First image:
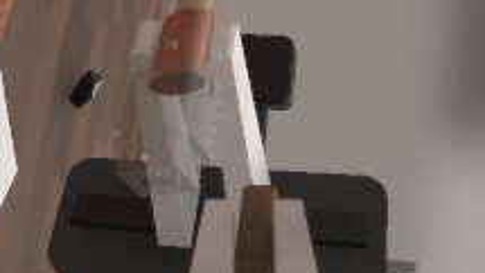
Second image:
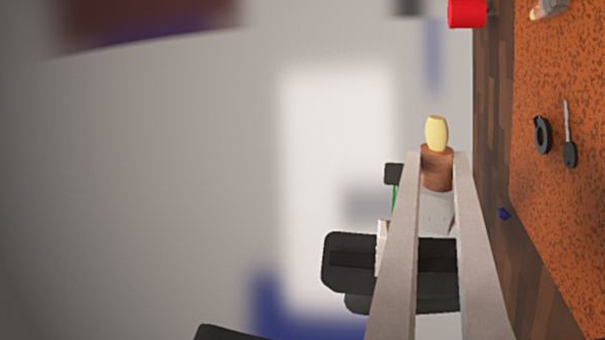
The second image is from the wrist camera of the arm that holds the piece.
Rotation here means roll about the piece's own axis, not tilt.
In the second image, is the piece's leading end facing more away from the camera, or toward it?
Away

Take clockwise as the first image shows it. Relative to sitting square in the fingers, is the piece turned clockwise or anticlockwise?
Anticlockwise

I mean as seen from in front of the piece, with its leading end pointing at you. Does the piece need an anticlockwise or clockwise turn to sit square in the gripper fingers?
Clockwise

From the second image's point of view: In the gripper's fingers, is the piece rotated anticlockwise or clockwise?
Clockwise

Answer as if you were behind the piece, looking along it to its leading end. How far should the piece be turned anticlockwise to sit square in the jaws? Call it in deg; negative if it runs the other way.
+20
